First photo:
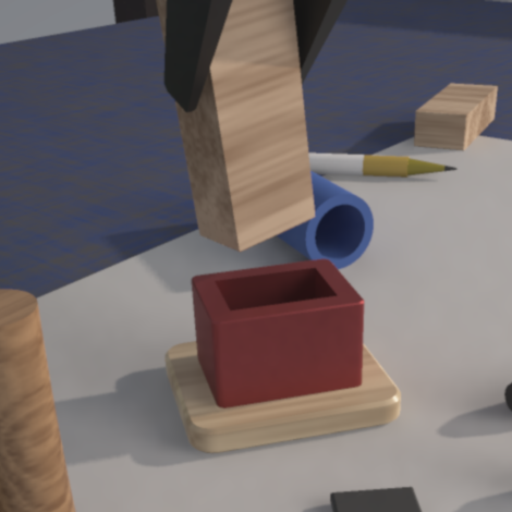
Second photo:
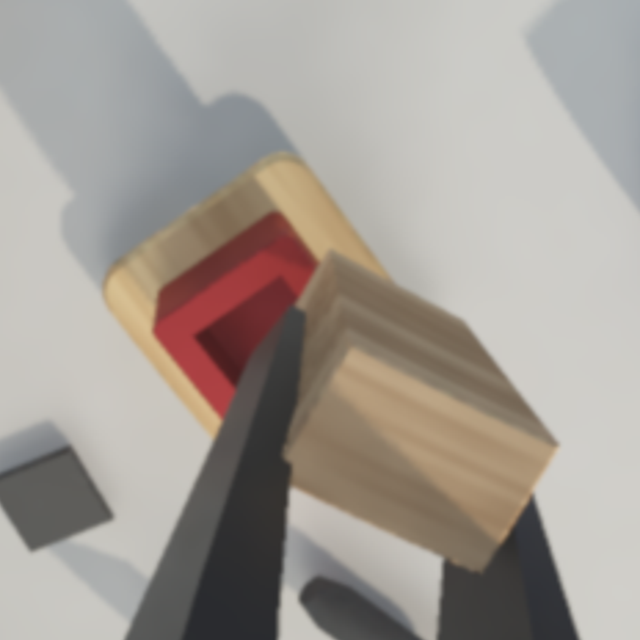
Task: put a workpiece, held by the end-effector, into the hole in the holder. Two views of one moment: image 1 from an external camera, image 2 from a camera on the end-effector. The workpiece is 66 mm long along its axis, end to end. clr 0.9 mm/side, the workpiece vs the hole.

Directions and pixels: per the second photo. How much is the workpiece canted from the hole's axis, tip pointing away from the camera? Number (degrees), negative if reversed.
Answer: 6
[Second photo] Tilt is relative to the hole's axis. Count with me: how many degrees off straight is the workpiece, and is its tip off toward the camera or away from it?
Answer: 6 degrees, away from the camera.
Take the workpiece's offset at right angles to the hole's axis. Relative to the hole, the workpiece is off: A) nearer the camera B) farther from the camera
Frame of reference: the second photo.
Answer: A
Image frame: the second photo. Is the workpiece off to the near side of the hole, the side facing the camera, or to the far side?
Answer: near
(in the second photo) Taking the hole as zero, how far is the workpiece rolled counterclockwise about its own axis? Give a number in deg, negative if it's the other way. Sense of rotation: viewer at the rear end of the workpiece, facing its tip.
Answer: 25
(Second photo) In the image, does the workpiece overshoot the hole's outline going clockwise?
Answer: No.
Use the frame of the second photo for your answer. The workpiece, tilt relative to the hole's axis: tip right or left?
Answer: right
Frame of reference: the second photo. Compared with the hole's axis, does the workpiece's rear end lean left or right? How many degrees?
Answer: left, 3 deg
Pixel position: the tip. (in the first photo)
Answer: (257, 227)
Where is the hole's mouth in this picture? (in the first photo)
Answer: (274, 288)
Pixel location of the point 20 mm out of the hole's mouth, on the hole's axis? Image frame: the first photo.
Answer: (272, 210)
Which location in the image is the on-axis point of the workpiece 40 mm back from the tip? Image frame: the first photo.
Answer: (234, 66)
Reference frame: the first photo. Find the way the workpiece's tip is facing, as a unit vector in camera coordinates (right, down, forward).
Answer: [0.13, 0.81, 0.58]
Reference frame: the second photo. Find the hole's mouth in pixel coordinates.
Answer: (283, 365)
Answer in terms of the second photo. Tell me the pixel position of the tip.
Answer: (371, 327)
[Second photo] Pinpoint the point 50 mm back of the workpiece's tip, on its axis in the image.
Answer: (401, 419)
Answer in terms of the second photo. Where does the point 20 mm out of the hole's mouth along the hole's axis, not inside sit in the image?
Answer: (293, 406)
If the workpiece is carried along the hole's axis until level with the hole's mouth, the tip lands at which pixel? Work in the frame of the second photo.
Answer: (361, 311)
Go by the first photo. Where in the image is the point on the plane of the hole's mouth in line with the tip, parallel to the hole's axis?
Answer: (259, 263)
